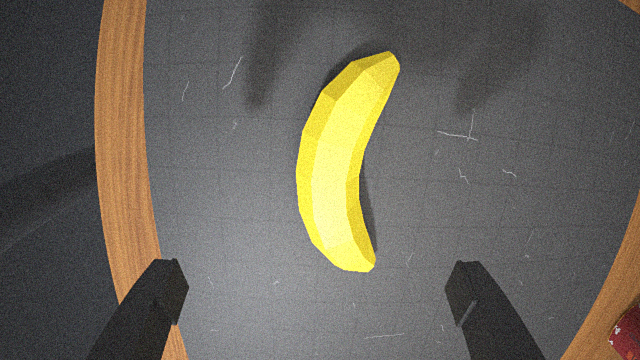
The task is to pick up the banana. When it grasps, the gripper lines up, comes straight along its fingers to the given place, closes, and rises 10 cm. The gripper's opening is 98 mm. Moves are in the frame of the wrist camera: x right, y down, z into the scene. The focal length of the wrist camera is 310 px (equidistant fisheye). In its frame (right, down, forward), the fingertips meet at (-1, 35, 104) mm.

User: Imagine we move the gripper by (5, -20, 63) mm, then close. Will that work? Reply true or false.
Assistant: true
